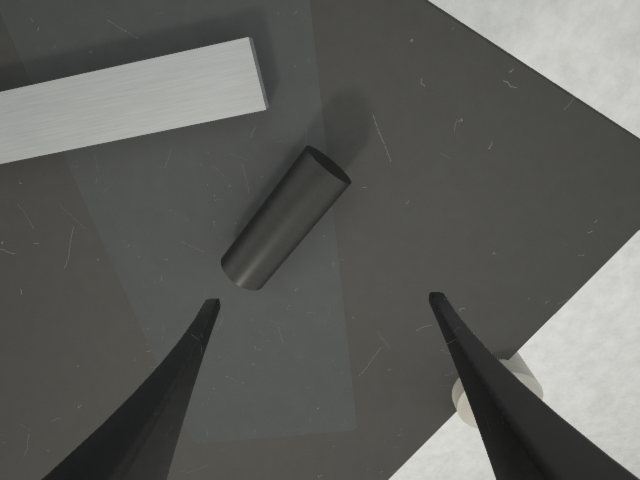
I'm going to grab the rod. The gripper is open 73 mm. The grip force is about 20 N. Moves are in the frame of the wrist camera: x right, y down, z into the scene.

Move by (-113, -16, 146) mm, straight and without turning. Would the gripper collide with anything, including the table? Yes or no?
No

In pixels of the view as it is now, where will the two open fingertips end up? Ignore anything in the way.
(125, 247) and (221, 244)

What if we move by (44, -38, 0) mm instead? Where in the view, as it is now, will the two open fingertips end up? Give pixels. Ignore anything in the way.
(345, 193) and (554, 186)

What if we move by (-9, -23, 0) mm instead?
(194, 237) and (402, 231)

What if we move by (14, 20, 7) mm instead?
(262, 354) and (460, 348)

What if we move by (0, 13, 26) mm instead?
(236, 321) and (410, 316)
